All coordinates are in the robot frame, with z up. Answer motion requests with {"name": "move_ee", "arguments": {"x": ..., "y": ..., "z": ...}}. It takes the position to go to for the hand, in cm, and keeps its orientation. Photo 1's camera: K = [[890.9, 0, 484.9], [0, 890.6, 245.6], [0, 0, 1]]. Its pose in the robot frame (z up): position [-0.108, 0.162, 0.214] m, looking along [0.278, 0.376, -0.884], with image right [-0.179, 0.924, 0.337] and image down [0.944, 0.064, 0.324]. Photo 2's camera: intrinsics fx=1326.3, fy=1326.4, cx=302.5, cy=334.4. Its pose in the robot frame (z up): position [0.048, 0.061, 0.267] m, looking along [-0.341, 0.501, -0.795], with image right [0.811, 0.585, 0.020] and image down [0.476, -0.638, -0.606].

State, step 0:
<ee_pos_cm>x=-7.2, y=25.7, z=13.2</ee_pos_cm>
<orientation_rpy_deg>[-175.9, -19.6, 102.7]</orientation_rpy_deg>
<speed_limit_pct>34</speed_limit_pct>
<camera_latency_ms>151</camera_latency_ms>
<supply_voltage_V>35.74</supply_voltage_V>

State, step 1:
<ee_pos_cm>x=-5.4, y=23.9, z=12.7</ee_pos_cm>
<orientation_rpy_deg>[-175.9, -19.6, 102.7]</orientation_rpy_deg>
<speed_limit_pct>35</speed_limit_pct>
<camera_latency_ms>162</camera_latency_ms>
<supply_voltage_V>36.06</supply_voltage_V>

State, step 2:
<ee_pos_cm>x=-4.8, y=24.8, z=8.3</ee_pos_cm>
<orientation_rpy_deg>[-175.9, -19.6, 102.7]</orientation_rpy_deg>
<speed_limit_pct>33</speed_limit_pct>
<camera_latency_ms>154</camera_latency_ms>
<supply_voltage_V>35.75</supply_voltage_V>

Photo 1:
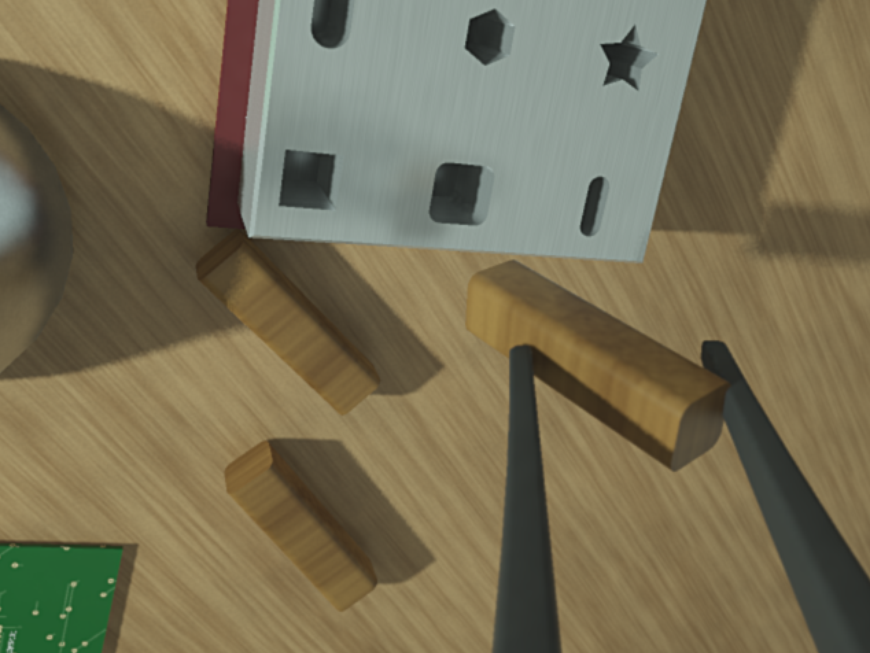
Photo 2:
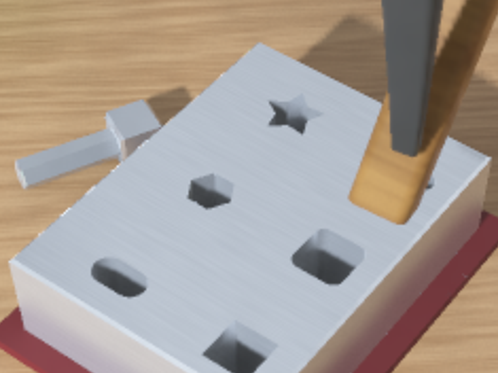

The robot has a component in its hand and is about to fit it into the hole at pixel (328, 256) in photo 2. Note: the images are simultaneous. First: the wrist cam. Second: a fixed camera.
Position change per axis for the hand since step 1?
x=0.6, y=0.9, z=-4.4
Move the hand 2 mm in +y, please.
{"name": "move_ee", "arguments": {"x": -4.8, "y": 25.0, "z": 8.3}}
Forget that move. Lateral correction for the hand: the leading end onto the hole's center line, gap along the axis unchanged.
{"name": "move_ee", "arguments": {"x": -6.1, "y": 24.8, "z": 8.3}}
